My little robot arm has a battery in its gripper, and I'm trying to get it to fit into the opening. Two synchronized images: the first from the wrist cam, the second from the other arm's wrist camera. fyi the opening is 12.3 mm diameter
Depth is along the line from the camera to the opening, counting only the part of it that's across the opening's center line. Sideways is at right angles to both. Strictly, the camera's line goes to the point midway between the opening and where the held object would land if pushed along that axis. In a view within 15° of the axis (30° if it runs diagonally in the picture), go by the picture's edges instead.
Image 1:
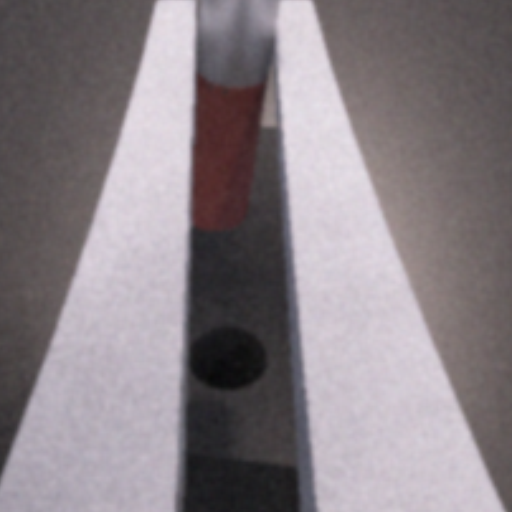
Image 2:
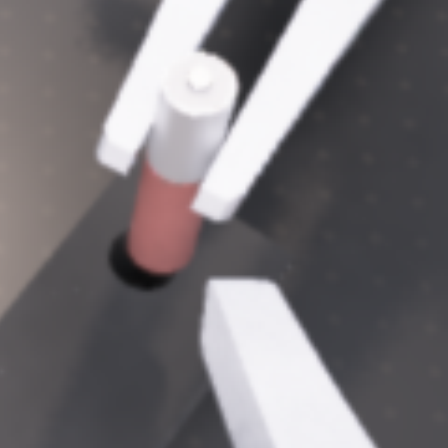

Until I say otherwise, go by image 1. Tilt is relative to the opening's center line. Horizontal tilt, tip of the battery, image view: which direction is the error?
Left
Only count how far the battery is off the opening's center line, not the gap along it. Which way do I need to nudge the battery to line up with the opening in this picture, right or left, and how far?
Right, 2.3 mm
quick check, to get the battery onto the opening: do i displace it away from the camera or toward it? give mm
toward the camera, 9.0 mm
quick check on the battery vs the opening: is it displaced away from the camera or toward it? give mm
away from the camera, 9.0 mm
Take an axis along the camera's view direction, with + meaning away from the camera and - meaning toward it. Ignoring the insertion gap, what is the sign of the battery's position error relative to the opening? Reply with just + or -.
+
